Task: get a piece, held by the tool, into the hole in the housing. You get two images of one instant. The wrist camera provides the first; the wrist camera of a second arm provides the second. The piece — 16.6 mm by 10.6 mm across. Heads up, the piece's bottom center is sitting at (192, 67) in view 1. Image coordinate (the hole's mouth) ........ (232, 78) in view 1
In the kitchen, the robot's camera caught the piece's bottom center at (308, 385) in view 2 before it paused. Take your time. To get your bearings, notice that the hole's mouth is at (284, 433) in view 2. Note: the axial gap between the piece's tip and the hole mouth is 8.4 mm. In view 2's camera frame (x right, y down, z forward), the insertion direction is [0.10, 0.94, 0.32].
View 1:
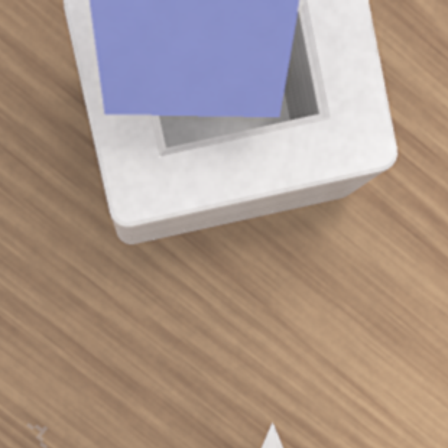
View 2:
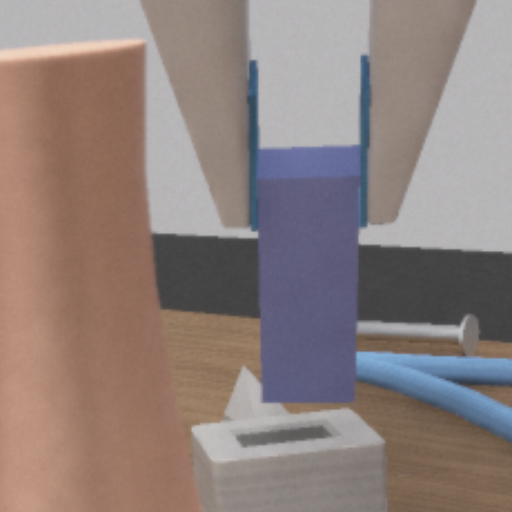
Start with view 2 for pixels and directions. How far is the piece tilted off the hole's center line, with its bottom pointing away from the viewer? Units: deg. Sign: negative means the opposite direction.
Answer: 21
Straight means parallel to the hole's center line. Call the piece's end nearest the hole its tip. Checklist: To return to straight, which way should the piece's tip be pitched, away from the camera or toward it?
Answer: The tip should be pitched 21° toward the camera.
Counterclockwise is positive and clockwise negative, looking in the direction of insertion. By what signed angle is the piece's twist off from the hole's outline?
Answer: -14°
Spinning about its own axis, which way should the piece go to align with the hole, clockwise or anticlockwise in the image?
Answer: It should go anticlockwise.
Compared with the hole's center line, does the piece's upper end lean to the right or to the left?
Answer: Right
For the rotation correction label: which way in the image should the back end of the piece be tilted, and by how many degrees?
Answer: Left, 2°
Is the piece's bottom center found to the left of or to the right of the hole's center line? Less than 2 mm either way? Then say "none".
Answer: Right
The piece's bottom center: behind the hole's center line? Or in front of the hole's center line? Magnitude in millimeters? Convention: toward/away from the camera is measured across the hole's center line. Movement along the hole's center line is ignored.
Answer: Behind, 1.2 mm
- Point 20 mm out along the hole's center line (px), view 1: (254, 15)
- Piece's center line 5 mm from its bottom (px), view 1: (193, 33)
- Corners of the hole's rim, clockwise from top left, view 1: (143, 43), (300, 9), (320, 112), (166, 146)
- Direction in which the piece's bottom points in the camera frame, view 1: [0.00, 0.27, 0.96]
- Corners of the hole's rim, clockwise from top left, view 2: (234, 430), (322, 420), (337, 435), (245, 445)
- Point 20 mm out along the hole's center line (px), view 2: (279, 326)
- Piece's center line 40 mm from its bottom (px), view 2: (308, 191)
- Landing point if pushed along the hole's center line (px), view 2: (310, 429)
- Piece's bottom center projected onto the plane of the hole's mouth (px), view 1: (188, 89)
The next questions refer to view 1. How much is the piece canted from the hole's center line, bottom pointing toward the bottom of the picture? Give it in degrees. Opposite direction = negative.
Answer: 21
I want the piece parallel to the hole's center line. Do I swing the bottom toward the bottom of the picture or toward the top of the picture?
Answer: Up
